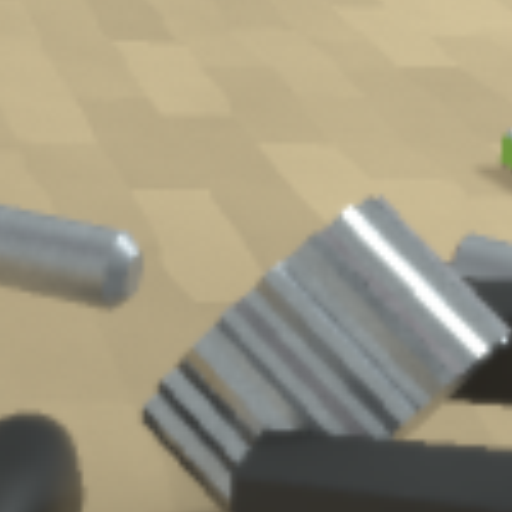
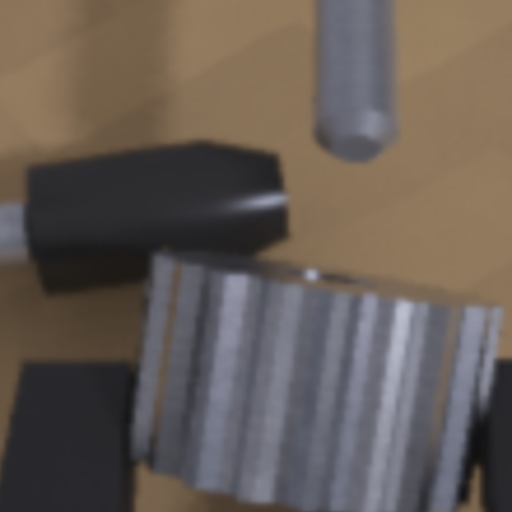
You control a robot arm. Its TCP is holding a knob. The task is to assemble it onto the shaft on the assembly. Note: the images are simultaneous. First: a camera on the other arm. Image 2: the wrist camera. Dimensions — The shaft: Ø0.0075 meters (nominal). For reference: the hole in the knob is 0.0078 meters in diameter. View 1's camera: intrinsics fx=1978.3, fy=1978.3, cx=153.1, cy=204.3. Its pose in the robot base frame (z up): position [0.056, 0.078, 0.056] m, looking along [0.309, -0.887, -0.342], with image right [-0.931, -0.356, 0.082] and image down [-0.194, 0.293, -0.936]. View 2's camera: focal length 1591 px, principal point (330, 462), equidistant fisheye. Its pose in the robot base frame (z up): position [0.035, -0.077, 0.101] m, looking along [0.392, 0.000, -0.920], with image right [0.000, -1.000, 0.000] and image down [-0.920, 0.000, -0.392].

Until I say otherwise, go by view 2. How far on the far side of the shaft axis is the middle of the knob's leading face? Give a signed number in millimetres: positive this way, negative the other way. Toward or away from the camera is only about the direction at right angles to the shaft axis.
-0.5
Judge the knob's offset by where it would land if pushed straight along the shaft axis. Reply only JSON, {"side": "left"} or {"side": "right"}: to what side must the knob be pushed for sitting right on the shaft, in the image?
{"side": "right"}
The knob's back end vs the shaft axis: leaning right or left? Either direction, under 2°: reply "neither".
left
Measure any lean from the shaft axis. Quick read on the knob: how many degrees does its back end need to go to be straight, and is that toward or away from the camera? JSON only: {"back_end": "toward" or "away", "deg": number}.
{"back_end": "toward", "deg": 33}
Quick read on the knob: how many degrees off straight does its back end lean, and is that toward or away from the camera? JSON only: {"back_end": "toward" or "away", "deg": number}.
{"back_end": "away", "deg": 33}
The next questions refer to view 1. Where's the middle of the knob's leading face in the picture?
(261, 309)
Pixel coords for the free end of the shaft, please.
(134, 274)
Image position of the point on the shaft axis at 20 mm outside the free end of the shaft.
(345, 321)
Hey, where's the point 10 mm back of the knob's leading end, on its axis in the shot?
(339, 392)
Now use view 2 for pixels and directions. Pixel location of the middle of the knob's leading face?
(327, 277)
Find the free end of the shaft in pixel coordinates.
(356, 149)
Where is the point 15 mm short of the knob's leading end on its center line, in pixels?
(300, 457)
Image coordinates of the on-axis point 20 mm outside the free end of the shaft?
(358, 357)
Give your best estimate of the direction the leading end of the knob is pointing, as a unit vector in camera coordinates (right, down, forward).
[0.15, -0.97, -0.18]
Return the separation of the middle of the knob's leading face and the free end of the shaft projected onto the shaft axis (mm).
12.9 mm
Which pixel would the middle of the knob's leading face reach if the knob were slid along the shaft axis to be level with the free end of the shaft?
(328, 146)
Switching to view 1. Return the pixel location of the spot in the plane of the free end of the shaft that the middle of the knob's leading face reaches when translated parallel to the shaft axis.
(125, 278)
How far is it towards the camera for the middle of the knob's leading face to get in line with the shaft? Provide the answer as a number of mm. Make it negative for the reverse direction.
-2.4
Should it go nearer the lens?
No
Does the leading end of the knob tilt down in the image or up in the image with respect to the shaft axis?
up
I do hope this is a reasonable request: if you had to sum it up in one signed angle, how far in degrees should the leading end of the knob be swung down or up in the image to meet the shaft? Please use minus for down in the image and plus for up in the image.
-34°
